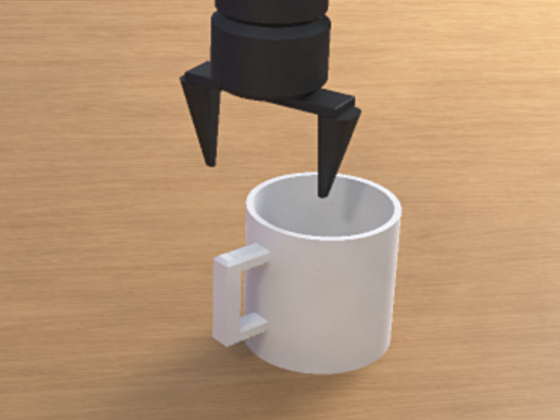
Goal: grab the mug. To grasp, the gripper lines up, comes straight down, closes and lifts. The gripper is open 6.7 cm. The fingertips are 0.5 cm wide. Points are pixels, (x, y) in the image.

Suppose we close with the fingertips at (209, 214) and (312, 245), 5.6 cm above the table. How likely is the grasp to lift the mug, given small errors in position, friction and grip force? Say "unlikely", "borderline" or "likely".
likely
